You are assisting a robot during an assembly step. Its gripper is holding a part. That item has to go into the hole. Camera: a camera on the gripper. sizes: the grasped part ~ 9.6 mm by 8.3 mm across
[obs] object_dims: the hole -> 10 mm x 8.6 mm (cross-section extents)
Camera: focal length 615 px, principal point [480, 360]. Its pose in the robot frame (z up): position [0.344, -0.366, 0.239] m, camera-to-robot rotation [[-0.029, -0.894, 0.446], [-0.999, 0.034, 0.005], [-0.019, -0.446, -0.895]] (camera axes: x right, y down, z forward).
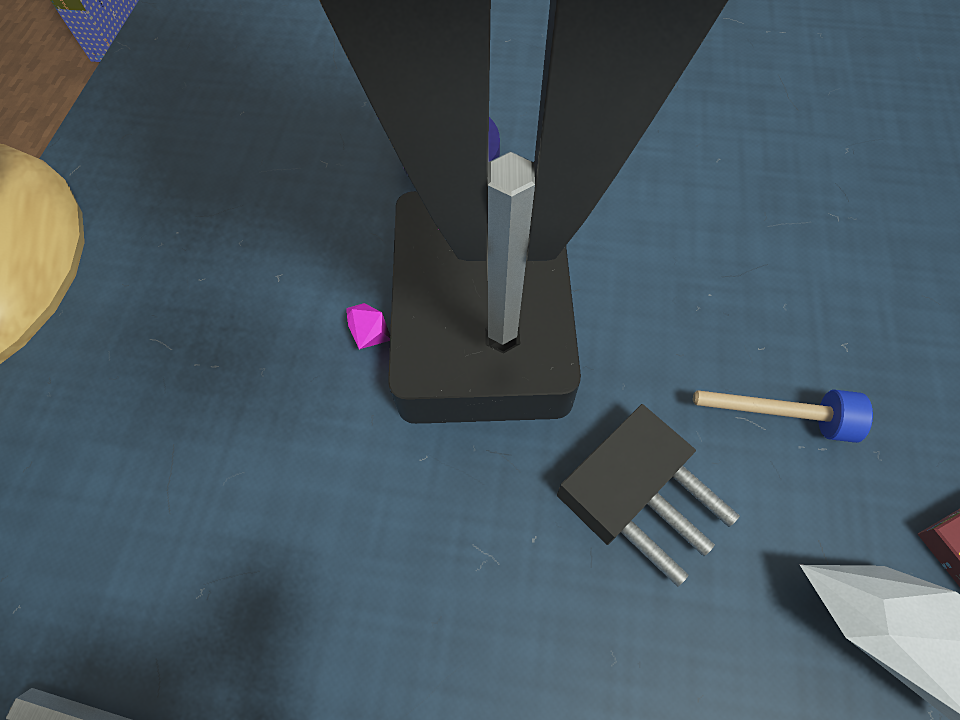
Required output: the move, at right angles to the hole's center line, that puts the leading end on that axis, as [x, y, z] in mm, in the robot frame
[6.7, -0.6, 0.0]
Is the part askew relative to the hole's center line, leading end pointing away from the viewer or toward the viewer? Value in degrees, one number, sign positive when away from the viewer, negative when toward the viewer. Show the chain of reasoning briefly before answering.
If it were straight, the part would be seen about 29° from end-on
It's seen about 23° from end-on
Its top leans 29 - 23 = 6° toward the viewer, so its leading end points away from the viewer
Answer: 6
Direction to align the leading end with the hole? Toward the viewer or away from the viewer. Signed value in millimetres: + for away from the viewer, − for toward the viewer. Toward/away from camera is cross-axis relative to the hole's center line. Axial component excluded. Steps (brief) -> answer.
Leading end at [502, 329], hole at [502, 335]
Gap along the axis ≈ 15.7 mm
Pushed straight in, it lands at [501, 354]
Its miss has a component of 18.9 px toward the viewer
Scale that way ≈ 2.83 px/mm
Offset = 18.9 / 2.83 = 6.7 mm
Answer: 6.7
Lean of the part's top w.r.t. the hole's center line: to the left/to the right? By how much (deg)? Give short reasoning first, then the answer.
Leading end at [502, 329]
50 mm back along its center line: [507, 238]
If it were straight, that would be at [505, 215]
The difference has a component of 2.7 px to the right
At about 4.71 px/mm, that's 2.7 / 4.71 = 0.6 mm
Its top leans asin(0.6 / 50) = 1° that way, so its leading end points to the left
Answer: Right, 1°
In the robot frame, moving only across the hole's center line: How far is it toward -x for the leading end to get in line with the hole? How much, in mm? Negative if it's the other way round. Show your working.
Move to the right ≈ 0.1 mm, along [-0.07, -1.00, 0.00]
Move away from the viewer ≈ 6.7 mm, along [1.00, -0.07, 0.00]
x: 0.1 × -0.07 + 6.7 × 1.0 = 6.7 mm
Answer: -6.7
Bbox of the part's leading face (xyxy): [489, 317, 514, 342]
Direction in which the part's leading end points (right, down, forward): [0.01, 0.34, 0.94]
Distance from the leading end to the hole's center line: 6.7 mm
